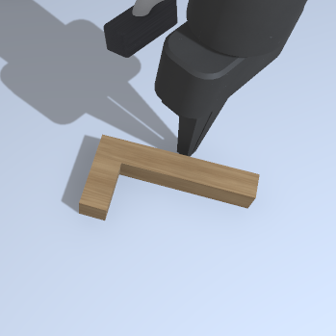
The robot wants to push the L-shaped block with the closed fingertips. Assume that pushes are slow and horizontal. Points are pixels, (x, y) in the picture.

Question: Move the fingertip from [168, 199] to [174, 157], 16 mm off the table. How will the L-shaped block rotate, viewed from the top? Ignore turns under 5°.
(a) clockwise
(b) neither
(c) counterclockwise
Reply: c
